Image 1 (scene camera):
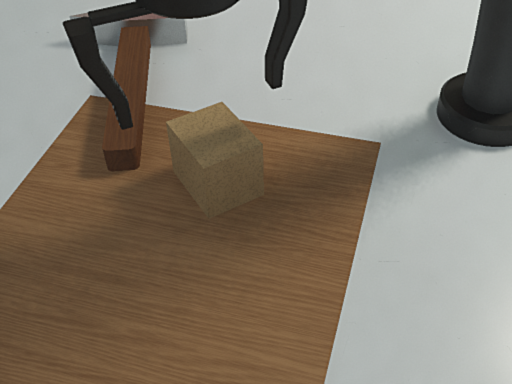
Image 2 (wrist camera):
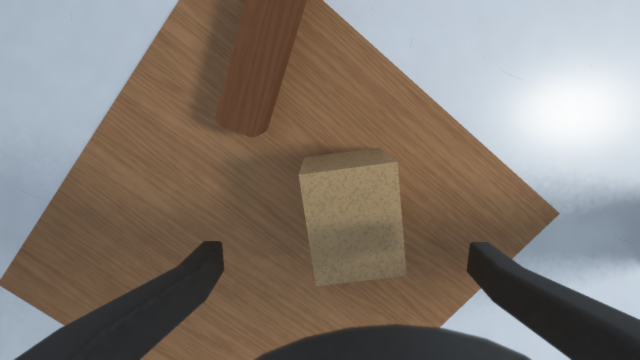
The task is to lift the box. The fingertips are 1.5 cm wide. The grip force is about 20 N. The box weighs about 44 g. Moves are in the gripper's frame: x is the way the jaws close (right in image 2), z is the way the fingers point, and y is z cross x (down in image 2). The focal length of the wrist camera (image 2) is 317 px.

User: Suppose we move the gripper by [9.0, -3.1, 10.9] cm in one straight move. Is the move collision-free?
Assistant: No

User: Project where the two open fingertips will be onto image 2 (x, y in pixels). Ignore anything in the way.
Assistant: [385, 150] and [528, 151]

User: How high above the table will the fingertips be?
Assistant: -2.3 cm
